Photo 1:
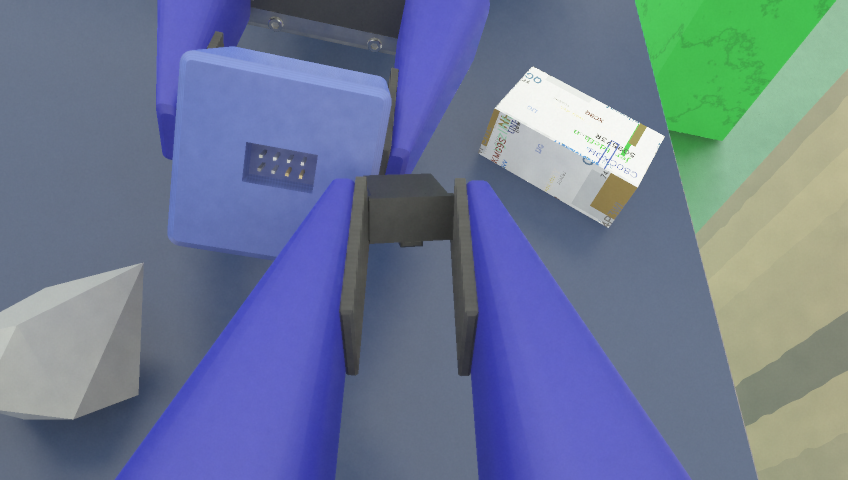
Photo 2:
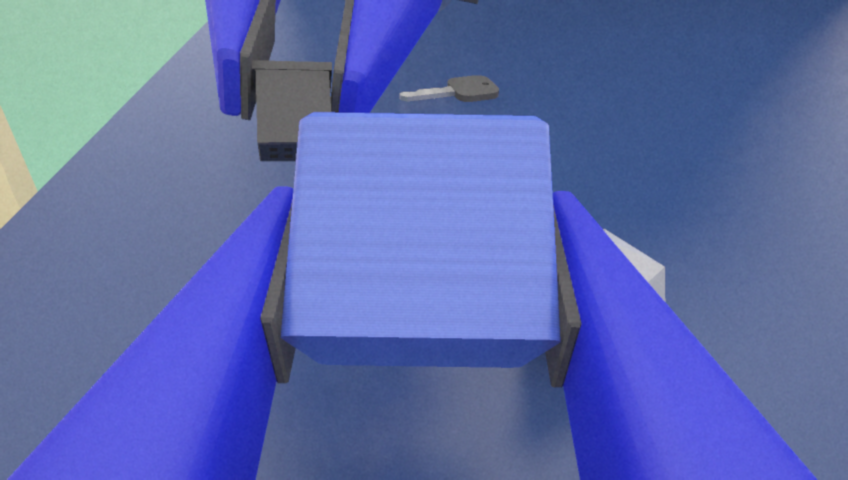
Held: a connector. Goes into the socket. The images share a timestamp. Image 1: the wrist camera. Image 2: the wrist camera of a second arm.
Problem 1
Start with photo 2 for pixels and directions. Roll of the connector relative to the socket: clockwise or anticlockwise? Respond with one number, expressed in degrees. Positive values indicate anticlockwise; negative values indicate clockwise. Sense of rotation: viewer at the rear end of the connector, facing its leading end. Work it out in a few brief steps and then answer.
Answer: Across its leading end, its midline runs from (258, 153) to (332, 152)
Matched to the socket, that would run from (259, 156) to (331, 149)
So it's rolled about 11° anticlockwise
Final answer: 11
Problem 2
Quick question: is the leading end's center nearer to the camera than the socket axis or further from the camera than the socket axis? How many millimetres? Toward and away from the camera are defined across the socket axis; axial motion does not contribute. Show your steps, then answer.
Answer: Photo 2: leading end at (295, 152), socket at (420, 160)
Photo 1: leading end at (397, 192), socket at (279, 168)
Let g be the gap along the axis, d the offset away from photo 2's camera, and s the offset to the right in photo 2
s ≈ -25.7 mm
In photo 2 it looks 1.0 mm out along the axis: 0.9 g - 0.43 d - 0.05 s = 1.0
In photo 1 it looks -9.9 mm out along the axis: 0.26 g + 0.82 d + 0.51 s = -9.9
Solving: g = 1.3 mm, d = 3.5 mm
Final answer: Further, 3.5 mm
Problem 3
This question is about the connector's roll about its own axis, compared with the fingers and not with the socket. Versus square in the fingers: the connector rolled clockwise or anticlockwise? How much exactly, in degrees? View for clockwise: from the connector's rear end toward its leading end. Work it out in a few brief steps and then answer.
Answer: Across its leading end, its midline runs from (258, 153) to (332, 152)
Square in the fingers, that would run from (258, 153) to (332, 152)
So it's rolled about 0°
Final answer: 0 deg
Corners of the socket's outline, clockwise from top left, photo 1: (246, 141), (317, 155), (312, 193), (241, 181)
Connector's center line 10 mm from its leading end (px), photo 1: (404, 205)
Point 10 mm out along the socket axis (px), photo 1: (272, 178)
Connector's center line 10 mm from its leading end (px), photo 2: (294, 110)
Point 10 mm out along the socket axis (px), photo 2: (420, 117)
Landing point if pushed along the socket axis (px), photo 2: (295, 159)
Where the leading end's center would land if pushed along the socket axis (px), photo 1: (396, 191)
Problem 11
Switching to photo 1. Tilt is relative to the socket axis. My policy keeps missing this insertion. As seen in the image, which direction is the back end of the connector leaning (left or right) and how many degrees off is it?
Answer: Right, 7 degrees
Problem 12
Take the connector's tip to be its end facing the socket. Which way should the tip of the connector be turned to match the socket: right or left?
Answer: Right
